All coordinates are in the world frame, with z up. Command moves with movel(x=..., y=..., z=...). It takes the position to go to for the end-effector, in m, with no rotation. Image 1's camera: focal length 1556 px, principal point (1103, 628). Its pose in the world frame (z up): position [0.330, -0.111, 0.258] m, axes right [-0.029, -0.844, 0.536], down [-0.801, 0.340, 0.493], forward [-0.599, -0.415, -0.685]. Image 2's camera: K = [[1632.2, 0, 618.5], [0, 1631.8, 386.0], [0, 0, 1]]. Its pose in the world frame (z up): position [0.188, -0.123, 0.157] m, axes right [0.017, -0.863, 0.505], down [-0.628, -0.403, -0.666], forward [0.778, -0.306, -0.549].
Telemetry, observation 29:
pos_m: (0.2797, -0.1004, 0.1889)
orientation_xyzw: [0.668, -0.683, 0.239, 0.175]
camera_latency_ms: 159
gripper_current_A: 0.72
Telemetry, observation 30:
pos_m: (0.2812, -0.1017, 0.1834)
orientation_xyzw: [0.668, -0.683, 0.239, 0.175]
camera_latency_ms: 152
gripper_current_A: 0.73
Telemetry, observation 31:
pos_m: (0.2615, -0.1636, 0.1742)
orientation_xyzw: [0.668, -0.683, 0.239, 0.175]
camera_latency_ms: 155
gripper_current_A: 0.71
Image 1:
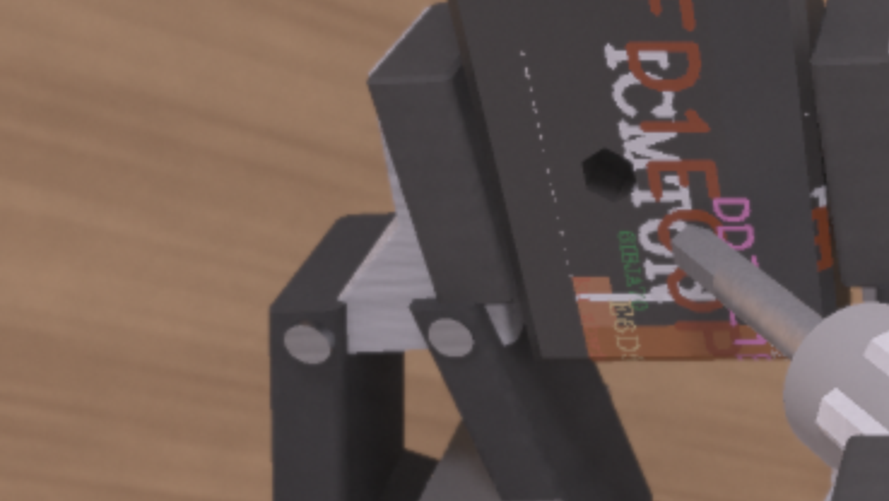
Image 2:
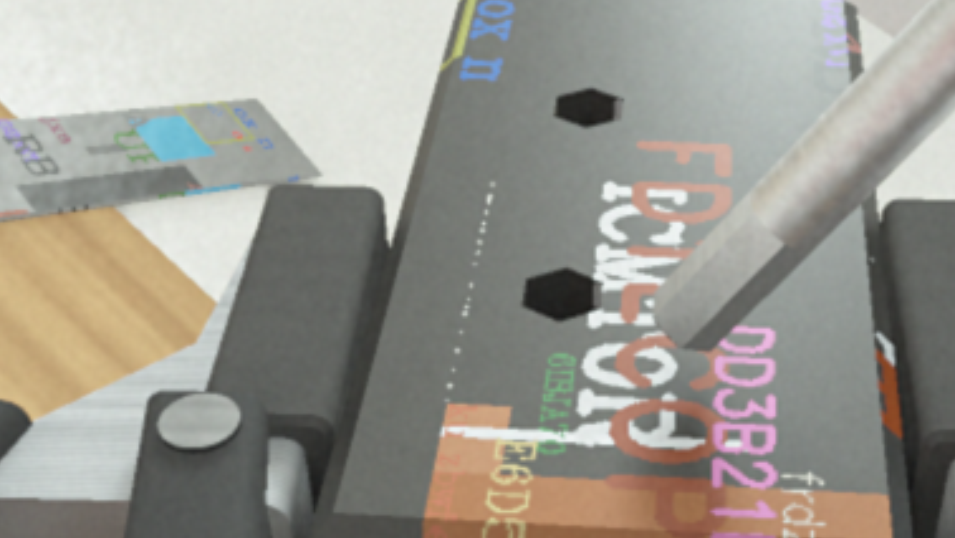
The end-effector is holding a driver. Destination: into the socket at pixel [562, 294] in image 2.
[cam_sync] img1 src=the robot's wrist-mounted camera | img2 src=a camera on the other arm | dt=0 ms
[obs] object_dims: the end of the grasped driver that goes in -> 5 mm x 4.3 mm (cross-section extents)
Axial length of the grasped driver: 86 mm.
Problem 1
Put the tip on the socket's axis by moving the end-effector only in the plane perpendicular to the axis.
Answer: movel(x=0.2681, y=-0.1571, z=0.1708)
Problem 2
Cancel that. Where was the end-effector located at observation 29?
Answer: (0.2797, -0.1004, 0.1889)
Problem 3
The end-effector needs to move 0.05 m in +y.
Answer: movel(x=0.2615, y=-0.1136, z=0.1742)
